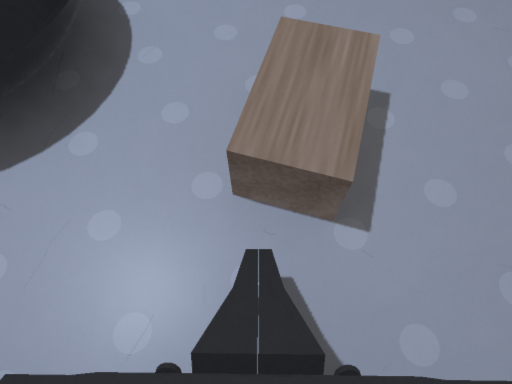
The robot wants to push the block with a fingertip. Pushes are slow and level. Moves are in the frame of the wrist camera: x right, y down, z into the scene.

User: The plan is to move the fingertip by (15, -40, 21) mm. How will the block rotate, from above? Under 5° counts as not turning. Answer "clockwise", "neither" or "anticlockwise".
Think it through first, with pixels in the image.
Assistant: The push goes from (258, 269) to (291, 167).
In the image, it goes mostly up.
The center of mass is at (306, 115).
The push's line passes through the center of mass.
Pushing up, through the center of mass, slides it with almost no turn.
Answer: neither

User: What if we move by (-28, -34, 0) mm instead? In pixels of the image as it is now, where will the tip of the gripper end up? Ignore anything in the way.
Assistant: (184, 179)

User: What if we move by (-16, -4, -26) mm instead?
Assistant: (204, 277)
